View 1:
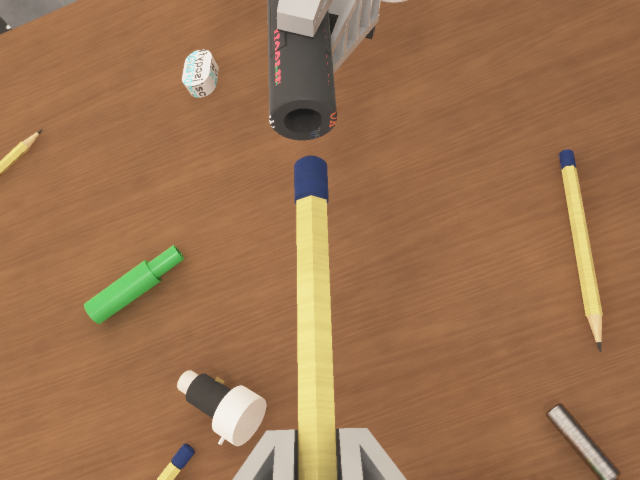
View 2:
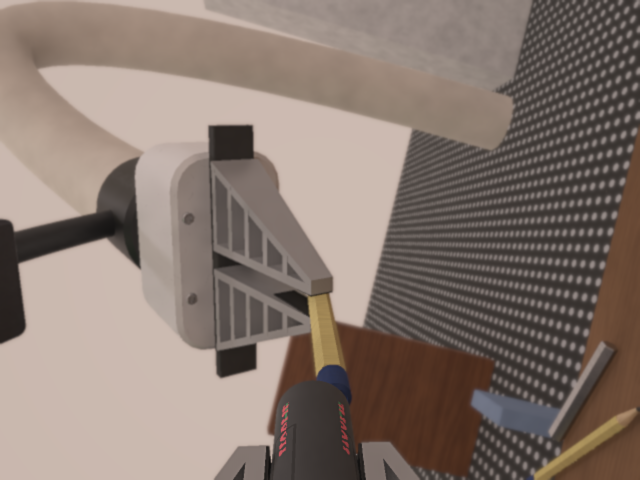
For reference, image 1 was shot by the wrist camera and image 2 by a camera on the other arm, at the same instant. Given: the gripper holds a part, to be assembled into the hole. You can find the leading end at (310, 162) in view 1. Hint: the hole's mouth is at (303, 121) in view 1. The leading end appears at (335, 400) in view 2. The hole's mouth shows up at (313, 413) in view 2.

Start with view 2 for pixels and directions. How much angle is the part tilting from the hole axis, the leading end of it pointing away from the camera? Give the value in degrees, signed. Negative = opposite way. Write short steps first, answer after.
Leading end at (335, 400)
50 mm back along its center line: (322, 317)
If it were straight, that would be at (327, 321)
The difference has a component of 4.2 px toward the camera
At about 3.1 px/mm, that's 4.2 / 3.1 = 1.4 mm
Its back end leans asin(1.4 / 50) = 2° that way, so its leading end points away from the camera
=> 2
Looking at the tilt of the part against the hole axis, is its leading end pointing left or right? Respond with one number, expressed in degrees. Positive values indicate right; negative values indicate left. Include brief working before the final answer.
Leading end at (335, 400)
50 mm back along its center line: (322, 317)
If it were straight, that would be at (327, 321)
The difference has a component of 5.2 px left
At about 3.28 px/mm, that's 5.2 / 3.28 = 1.6 mm
Its back end leans asin(1.6 / 50) = 2° that way, so its leading end points right
=> 2
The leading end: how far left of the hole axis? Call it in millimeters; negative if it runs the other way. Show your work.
Leading end at (335, 400), hole at (313, 413)
Gap along the axis ≈ 7.9 mm
Pushed straight in, it lands at (337, 418)
Its miss has a component of 23.8 px right
Scale that way ≈ 4.79 px/mm
Offset = 23.8 / 4.79 = 5.0 mm
=> -5.0
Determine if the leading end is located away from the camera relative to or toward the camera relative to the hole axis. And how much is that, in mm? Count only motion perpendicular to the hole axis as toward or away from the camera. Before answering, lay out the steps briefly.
View 2: leading end at (335, 400), hole at (313, 413)
View 1: leading end at (310, 162), hole at (303, 121)
Let g be the gap along the axis, d the offset away from view 2's camera, and s the offset to the right in view 2
s ≈ 5.0 mm
In view 2 it looks 2.6 mm out along the axis: 0.48 g - 0.87 d + 0.04 s = 2.6
In view 1 it looks 9.4 mm out along the axis: 0.79 g + 0.05 d + 0.61 s = 9.4
Solving: g = 7.9 mm, d = 1.6 mm
=> 1.6 mm away
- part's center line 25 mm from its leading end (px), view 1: (312, 261)
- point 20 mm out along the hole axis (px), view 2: (312, 371)
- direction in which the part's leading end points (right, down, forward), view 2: [0.06, 0.24, -0.97]
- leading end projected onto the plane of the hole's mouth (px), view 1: (309, 134)
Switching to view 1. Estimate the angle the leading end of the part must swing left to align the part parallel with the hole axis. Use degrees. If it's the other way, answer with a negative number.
1
